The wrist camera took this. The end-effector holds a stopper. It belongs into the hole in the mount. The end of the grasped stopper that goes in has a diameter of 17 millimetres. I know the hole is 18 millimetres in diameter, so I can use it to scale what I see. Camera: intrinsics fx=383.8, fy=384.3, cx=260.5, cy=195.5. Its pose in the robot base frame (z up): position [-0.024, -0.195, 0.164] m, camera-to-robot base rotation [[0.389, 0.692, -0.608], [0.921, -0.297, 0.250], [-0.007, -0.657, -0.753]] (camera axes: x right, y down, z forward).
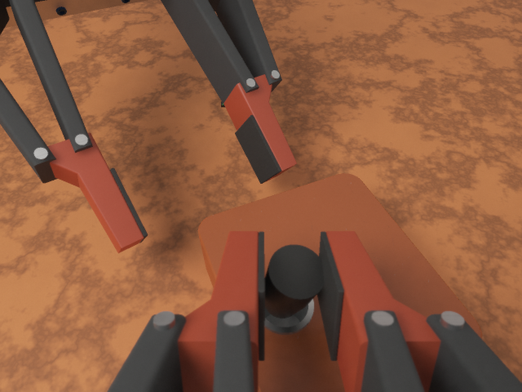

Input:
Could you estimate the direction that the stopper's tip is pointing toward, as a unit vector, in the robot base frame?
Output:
[-0.16, -0.10, -0.98]
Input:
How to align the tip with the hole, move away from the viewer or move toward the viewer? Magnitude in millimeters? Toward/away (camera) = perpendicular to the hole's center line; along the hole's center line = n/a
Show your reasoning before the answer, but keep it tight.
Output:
Tip at (281, 300), hole at (284, 303)
Gap along the axis ≈ 4.1 mm
Pushed straight in, it lands at (280, 305)
Its miss has a component of 2.2 px toward the viewer
Scale that way ≈ 2.53 px/mm
Offset = 2.2 / 2.53 = 0.9 mm
So: 0.9 mm away
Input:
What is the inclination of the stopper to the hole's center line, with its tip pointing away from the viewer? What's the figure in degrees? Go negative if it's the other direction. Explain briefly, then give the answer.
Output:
Tip at (281, 300)
20 mm back along its center line: (293, 278)
If it were straight, that would be at (283, 272)
The difference has a component of 4.9 px toward the viewer
At about 2.76 px/mm, that's 4.9 / 2.76 = 1.8 mm
Its rear end leans asin(1.8 / 20) = 5° that way, so its tip points away from the viewer
So: 5
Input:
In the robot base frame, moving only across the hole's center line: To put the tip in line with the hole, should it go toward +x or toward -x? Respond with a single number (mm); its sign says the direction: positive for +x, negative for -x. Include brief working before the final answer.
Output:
Move to the right ≈ 1.2 mm, along [0.49, 0.87, 0.00]
Move away from the viewer ≈ 0.9 mm, along [-0.87, 0.49, 0.00]
x: 1.2 × 0.49 + 0.9 × -0.87 = -0.2 mm
So: -0.2
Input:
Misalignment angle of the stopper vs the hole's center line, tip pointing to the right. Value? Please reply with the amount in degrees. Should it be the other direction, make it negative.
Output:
-9
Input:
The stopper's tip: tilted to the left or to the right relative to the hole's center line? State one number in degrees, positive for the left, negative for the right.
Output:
9
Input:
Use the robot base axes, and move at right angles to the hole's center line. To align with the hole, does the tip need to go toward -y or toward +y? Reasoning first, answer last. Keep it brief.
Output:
Move to the right ≈ 1.2 mm, along [0.49, 0.87, 0.00]
Move away from the viewer ≈ 0.9 mm, along [-0.87, 0.49, 0.00]
y: 1.2 × 0.87 + 0.9 × 0.49 = 1.5 mm
So: +y
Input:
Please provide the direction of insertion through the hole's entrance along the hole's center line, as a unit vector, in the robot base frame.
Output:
[0.00, 0.00, -1.00]
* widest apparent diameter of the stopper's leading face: 37 px
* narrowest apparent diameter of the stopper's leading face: 34 px
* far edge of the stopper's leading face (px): (282, 283)
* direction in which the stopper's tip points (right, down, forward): [-0.15, 0.57, 0.81]
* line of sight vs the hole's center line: 26°
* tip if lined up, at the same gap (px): (284, 298)
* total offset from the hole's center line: 1.5 mm
